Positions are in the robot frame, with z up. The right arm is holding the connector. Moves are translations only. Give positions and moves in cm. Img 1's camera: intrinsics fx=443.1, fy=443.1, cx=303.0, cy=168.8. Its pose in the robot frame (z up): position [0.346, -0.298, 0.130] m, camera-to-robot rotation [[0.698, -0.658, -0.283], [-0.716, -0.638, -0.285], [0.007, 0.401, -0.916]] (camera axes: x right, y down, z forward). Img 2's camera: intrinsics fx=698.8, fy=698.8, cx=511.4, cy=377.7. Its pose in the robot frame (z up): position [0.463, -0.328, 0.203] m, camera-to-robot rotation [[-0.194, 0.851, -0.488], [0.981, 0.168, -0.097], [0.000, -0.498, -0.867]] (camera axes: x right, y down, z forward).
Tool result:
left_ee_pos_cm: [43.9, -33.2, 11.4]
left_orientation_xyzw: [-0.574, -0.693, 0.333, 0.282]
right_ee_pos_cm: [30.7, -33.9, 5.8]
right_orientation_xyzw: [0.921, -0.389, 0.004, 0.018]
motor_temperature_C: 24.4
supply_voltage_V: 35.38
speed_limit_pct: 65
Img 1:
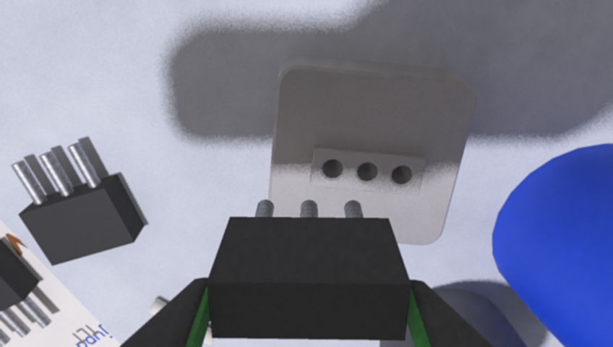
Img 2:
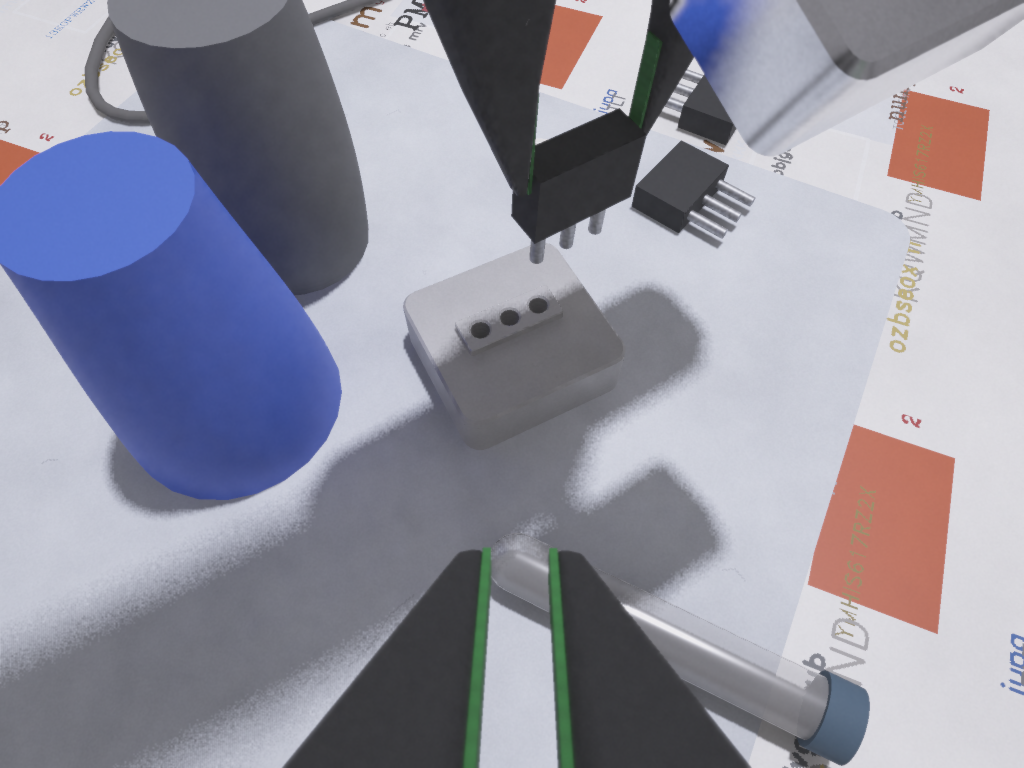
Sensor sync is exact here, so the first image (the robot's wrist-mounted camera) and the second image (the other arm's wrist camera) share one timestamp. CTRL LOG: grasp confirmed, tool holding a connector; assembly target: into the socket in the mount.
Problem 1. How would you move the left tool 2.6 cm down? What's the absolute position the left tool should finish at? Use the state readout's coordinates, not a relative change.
[43.9, -33.2, 8.8]
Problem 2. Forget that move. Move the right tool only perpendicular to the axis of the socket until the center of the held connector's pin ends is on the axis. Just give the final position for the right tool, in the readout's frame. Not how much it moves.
[31.9, -35.6, 5.8]
